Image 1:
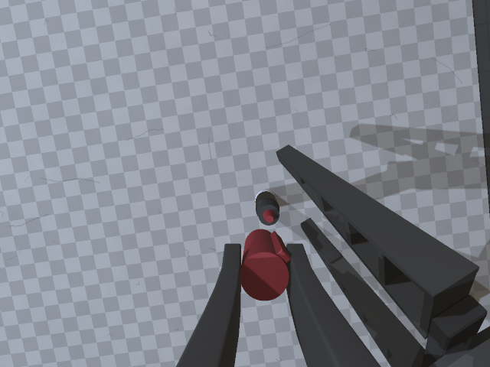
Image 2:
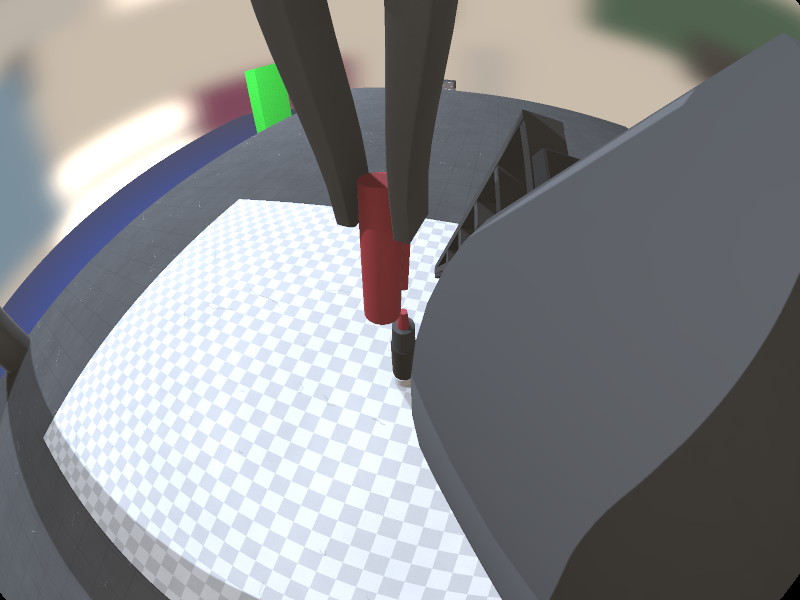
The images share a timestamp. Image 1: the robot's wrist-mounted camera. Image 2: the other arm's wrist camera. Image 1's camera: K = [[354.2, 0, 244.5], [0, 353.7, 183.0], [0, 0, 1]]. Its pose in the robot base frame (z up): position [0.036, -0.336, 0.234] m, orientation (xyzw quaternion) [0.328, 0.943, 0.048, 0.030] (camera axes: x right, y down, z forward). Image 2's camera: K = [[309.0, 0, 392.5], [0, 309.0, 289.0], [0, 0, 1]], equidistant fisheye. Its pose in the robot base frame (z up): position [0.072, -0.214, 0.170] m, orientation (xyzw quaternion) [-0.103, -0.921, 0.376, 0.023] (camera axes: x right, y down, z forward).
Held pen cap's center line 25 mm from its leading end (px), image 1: [262, 255]
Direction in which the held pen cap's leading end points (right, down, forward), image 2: [-0.01, 0.77, 0.64]
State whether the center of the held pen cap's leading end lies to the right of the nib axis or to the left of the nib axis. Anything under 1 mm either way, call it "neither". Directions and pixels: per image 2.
Left
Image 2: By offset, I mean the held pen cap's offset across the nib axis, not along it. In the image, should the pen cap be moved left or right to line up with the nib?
Right
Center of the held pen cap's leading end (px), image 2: [382, 312]
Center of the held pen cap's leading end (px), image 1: [260, 244]
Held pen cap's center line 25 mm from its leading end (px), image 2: [381, 263]
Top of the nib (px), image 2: [403, 311]
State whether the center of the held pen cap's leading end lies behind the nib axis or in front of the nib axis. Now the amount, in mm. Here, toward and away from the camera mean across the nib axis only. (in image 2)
In front, 7 mm
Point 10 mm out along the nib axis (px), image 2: [402, 296]
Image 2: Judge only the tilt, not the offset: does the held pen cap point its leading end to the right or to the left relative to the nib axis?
Left
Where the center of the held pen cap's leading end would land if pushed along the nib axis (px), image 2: [383, 324]
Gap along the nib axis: 9 mm
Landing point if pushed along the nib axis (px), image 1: [260, 240]
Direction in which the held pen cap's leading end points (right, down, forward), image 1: [0.03, 0.00, 1.00]
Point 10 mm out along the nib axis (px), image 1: [270, 223]
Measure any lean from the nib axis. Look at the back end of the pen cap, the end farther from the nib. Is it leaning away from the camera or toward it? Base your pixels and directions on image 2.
Away
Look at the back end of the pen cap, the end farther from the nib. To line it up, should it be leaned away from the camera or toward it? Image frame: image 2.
Toward it
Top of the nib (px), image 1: [269, 219]
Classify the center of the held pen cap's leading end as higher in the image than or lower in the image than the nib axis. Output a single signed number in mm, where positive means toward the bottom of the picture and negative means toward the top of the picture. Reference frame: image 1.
10
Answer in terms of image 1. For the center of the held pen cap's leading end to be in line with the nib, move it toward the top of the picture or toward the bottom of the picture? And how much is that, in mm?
Up, 10 mm
